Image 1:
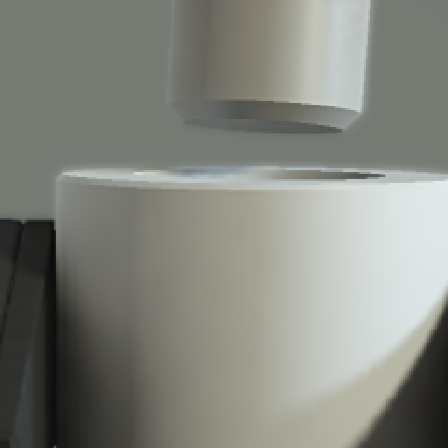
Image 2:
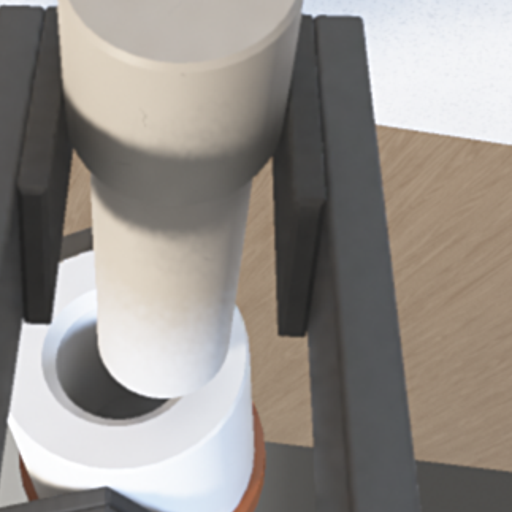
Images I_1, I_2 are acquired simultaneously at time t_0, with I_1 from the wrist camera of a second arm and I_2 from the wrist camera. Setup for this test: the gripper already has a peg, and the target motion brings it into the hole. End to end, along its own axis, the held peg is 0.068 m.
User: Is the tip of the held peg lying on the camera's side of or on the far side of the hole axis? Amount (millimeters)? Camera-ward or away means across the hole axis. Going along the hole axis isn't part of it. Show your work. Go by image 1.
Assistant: Image 1: tip at [262, 126], hole at [259, 174]
Image 2: tip at [163, 342], hole at [119, 353]
Let g be the gap along the axis, d the offset away from image 1's camera, and s the offset to the right in image 1
s ≈ 0.2 mm
In image 1 it looks 3.7 mm out along the axis: 1.0 g + 0.04 d = 3.7
In image 2 it looks 5.4 mm across the axis (right is positive): 0.97 d - 0.25 s = 5.4
Solving: g = 3.5 mm, d = 5.6 mm
So: far side, 5.6 mm

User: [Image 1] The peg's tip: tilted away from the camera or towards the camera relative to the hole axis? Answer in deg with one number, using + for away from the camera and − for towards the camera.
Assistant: -5

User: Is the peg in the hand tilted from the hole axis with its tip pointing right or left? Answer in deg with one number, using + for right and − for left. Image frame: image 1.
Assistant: -2
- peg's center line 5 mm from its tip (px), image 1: [266, 62]
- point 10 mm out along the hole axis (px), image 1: [262, 39]
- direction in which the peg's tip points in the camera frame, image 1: [-0.06, 0.99, 0.15]
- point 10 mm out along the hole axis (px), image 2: [111, 314]
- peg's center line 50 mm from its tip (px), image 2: [174, 101]
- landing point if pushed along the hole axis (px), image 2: [165, 355]
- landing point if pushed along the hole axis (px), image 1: [261, 171]
